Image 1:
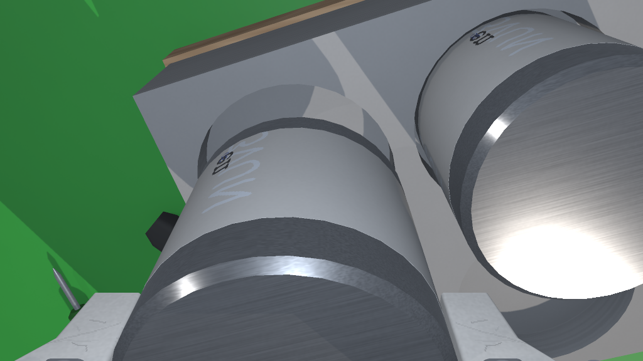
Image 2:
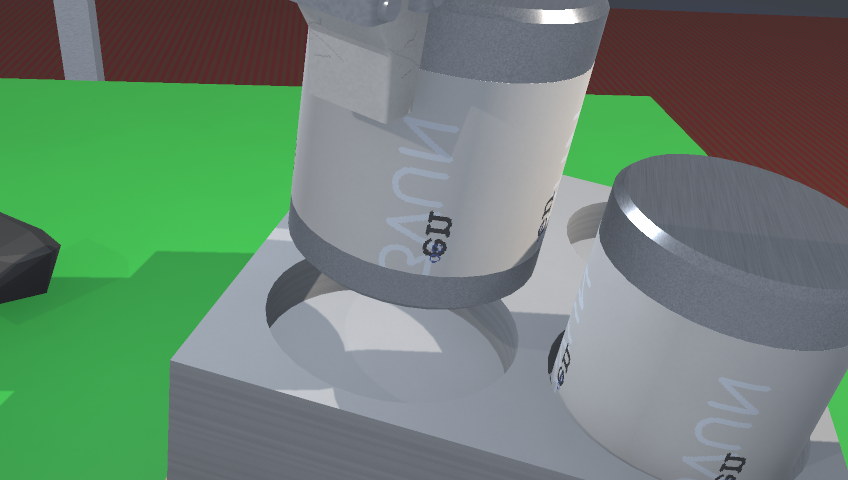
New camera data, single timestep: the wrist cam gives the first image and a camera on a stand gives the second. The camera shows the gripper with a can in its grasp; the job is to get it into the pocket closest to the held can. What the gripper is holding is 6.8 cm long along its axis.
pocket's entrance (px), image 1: [296, 180]
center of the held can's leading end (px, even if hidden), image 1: [300, 214]
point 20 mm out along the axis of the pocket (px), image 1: [293, 210]
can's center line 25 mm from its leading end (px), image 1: [296, 264]
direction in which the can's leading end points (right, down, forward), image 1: [0.00, -0.44, 0.90]
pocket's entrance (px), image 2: [394, 315]
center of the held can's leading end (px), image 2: [412, 240]
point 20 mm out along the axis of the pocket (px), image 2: [406, 251]
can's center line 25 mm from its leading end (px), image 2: [430, 150]
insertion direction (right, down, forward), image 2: [-0.17, 0.85, 0.51]
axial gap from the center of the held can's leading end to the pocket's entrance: 22.4 mm
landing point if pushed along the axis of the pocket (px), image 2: [398, 312]
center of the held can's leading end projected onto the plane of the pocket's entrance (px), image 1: [302, 180]
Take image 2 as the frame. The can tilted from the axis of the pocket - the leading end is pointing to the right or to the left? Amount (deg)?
0.0 degrees
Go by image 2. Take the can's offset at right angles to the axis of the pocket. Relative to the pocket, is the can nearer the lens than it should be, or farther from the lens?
Farther
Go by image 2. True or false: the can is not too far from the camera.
False
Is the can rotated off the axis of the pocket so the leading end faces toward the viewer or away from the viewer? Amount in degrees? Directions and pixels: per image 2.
0.0 degrees
